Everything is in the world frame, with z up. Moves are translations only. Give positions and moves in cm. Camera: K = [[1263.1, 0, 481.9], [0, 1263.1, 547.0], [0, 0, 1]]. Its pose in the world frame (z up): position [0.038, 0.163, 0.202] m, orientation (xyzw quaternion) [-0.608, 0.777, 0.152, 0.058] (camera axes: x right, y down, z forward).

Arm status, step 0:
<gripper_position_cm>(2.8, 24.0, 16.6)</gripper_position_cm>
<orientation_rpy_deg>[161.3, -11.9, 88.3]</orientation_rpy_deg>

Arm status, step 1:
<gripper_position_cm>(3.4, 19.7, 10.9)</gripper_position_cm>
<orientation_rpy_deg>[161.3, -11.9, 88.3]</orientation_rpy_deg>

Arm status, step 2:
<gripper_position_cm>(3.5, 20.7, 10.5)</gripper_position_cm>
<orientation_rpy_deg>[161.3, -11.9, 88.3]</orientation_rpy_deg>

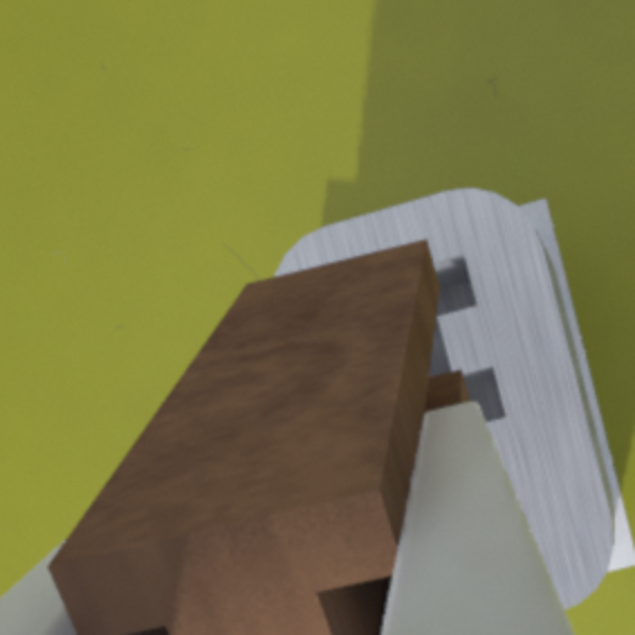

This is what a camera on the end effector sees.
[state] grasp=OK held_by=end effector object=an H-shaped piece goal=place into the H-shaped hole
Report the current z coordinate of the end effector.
10.5

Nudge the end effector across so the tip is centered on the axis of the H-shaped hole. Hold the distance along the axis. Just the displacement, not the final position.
(0.0, 0.0, 0.0)

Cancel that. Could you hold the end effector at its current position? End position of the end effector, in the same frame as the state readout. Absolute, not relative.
(3.5, 20.7, 10.5)
